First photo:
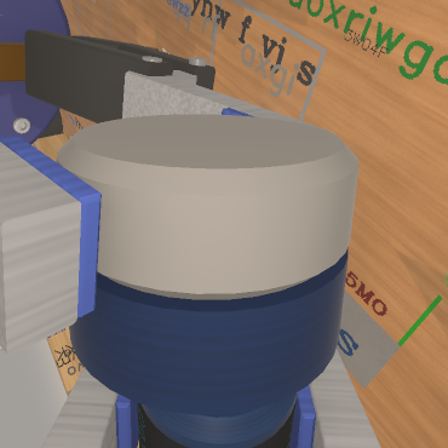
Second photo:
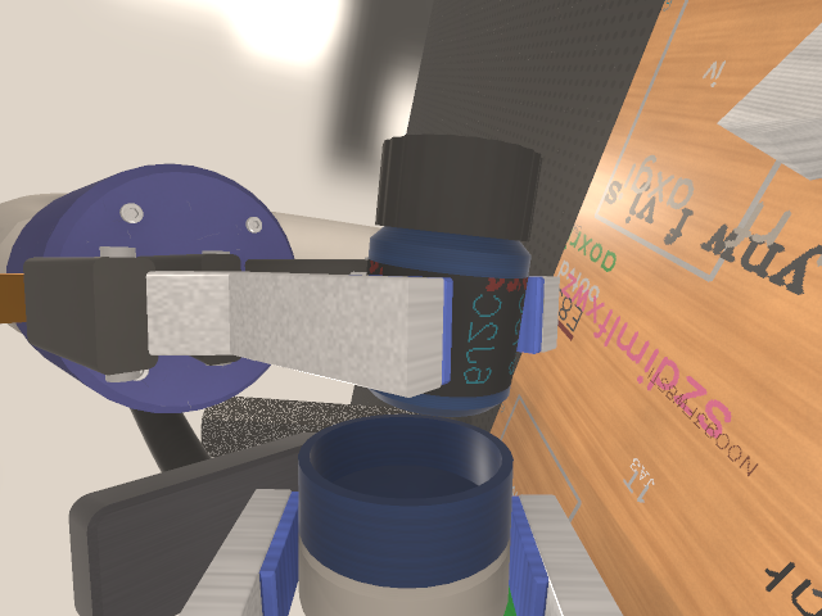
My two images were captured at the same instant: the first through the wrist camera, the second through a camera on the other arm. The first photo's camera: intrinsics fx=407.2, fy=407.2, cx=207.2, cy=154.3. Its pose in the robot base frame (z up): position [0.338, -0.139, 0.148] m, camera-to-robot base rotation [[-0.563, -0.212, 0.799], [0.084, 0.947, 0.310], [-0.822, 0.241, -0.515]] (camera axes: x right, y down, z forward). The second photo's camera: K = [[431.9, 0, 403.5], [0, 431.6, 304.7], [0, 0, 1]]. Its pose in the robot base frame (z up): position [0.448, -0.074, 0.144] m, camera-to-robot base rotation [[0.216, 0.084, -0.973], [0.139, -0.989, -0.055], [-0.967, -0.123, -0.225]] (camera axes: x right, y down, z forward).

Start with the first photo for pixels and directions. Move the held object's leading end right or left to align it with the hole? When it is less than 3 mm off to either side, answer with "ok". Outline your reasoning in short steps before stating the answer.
Leading end at [217, 351], hole at [204, 303]
Gap along the axis ≈ 10.7 mm
Pushed straight in, it lands at [219, 289]
Its miss has a component of 14.5 px right
Scale that way ≈ 7.02 px/mm
Offset = 14.5 / 7.02 = 2.1 mm
So: ok
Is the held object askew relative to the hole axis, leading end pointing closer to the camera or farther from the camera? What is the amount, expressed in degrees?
Closer, 8°
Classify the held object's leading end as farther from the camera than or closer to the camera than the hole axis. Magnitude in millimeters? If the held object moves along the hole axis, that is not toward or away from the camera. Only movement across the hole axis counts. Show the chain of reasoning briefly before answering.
The first photo: leading end at [217, 351], hole at [204, 303]
The second photo: leading end at [431, 389], hole at [405, 449]
Let g be the gap along the axis, d the offset away from the first photo's camera, and s the offset to the right in the first photo
s ≈ 2.1 mm
In the first photo it looks 6.8 mm out along the axis: 0.83 g - 0.56 d + 0.01 s = 6.8
In the second photo it looks 4.1 mm across the axis (right is positive): 0.75 d + 0.66 s = 4.1
Solving: g = 10.6 mm, d = 3.6 mm
So: Farther, 3.6 mm
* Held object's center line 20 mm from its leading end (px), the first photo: [213, 439]
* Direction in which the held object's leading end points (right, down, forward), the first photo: [0.03, -0.93, -0.37]
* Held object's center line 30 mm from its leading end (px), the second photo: [454, 204]
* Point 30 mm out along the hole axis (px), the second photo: [408, 271]
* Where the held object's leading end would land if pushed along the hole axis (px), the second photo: [430, 451]
